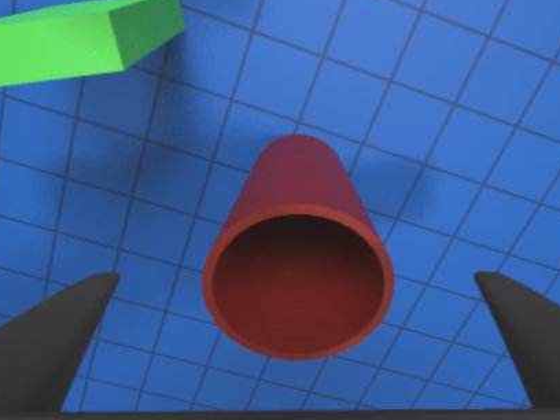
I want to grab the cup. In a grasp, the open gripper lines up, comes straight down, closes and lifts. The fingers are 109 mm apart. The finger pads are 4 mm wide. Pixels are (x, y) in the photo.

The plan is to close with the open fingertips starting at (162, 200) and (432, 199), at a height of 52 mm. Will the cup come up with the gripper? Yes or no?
Yes
